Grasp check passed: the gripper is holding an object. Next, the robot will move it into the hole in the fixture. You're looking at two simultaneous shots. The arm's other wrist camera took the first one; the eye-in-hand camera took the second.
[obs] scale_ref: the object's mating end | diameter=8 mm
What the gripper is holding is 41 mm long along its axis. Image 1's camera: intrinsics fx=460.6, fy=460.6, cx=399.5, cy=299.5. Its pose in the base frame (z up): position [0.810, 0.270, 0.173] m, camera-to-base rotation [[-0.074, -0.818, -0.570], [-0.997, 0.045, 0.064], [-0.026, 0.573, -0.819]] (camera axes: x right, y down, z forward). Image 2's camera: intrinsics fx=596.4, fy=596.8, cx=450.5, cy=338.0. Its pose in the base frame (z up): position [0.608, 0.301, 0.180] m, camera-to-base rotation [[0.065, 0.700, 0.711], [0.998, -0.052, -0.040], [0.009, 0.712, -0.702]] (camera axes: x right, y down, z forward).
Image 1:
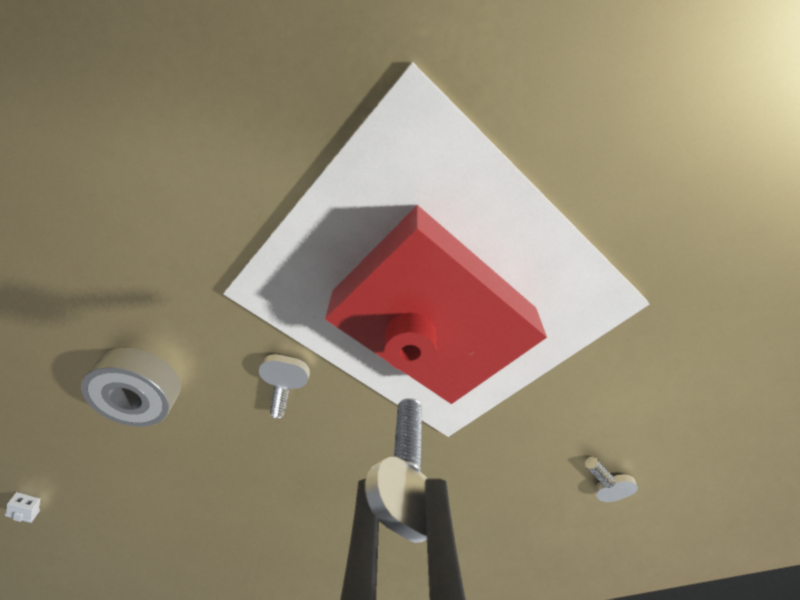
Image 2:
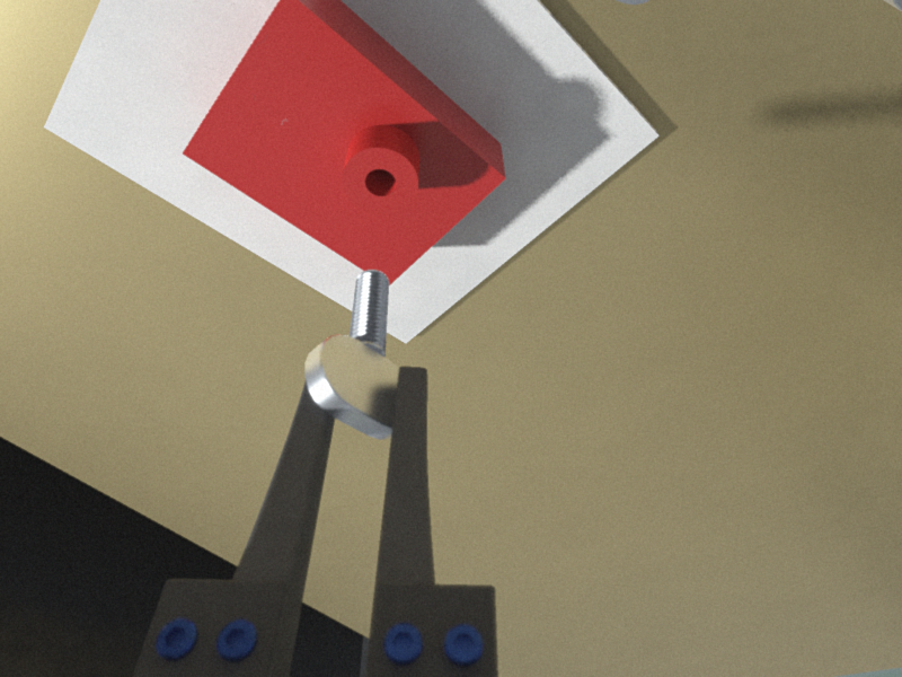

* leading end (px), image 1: [409, 405]
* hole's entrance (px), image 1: [410, 352]
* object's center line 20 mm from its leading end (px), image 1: [407, 459]
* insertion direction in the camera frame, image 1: [0.03, -0.57, 0.82]
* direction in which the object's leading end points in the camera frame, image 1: [0.05, -0.58, 0.82]
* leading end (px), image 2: [372, 281]
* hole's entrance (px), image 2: [380, 183]
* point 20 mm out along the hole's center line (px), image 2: [374, 226]
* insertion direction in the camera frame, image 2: [-0.01, -0.71, 0.70]
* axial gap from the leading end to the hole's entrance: 33 mm
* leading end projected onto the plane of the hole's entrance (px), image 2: [382, 204]
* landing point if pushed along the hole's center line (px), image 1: [410, 339]
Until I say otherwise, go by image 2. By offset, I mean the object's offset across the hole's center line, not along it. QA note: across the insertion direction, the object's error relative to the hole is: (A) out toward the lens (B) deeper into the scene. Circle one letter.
B
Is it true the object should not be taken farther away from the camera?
Yes
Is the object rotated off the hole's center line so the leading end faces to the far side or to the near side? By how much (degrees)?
1 degree to the far side
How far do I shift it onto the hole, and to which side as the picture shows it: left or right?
1 mm to the left
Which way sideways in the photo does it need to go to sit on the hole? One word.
left
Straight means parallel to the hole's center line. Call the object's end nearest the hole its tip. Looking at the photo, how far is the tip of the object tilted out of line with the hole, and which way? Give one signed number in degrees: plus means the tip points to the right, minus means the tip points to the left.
-2°
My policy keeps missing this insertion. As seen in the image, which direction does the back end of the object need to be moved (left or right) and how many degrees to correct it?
Left, 2 degrees
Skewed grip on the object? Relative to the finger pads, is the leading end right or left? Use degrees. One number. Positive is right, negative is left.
-3
